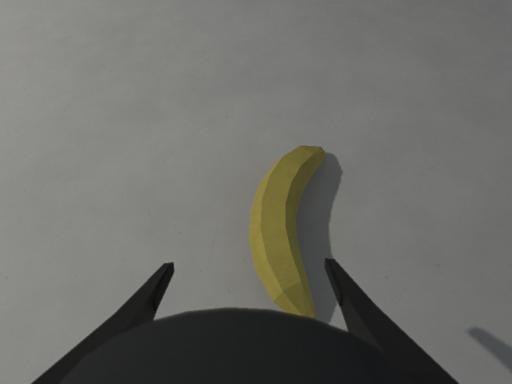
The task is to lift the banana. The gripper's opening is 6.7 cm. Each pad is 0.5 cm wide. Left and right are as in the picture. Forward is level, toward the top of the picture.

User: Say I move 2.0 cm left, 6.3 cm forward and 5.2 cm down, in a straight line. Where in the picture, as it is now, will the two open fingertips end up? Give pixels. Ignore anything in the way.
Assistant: [174, 206] and [273, 203]

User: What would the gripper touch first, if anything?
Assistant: The banana
